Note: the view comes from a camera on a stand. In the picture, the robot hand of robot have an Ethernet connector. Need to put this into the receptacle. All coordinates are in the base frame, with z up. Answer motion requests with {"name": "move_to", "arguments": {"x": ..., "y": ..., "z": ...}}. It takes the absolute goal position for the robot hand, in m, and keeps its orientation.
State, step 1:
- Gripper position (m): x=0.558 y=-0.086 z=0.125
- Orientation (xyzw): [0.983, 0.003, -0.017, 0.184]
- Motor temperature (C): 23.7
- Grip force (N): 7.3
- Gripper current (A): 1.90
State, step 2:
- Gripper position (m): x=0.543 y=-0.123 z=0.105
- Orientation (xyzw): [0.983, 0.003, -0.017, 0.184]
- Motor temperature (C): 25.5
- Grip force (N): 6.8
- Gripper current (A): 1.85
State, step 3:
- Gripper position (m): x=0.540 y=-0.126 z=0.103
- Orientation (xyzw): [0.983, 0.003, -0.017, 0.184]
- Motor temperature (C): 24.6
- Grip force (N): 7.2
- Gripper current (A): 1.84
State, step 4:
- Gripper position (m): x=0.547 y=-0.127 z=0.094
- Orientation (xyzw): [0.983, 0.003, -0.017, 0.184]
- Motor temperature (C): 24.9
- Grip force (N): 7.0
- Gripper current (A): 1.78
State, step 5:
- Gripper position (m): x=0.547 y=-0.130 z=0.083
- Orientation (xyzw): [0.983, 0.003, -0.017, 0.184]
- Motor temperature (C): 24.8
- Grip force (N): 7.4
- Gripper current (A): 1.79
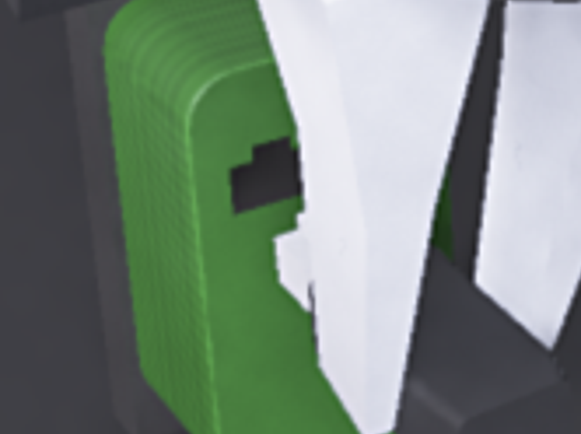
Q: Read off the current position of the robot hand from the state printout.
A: x=0.547 y=-0.130 z=0.083
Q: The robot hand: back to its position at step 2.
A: {"name": "move_to", "arguments": {"x": 0.543, "y": -0.123, "z": 0.105}}
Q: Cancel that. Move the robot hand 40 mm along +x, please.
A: {"name": "move_to", "arguments": {"x": 0.587, "y": -0.130, "z": 0.083}}
